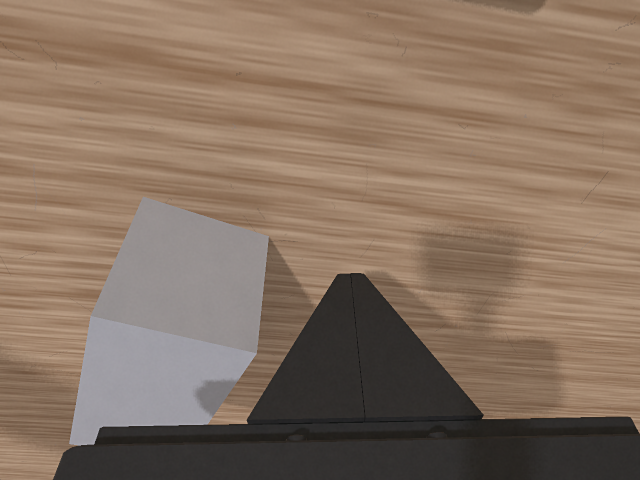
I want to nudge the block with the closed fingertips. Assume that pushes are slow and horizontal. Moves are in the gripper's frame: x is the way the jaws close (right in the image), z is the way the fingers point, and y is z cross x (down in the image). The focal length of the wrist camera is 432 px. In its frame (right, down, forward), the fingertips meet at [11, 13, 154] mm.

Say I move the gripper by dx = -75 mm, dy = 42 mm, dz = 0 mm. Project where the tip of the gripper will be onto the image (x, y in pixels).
[171, 345]

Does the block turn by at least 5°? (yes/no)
yes

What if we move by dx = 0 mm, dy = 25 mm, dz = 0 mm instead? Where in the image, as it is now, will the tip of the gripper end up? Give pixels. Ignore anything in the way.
[348, 318]

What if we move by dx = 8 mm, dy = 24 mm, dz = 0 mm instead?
[367, 316]

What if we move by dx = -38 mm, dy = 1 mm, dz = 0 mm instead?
[243, 281]
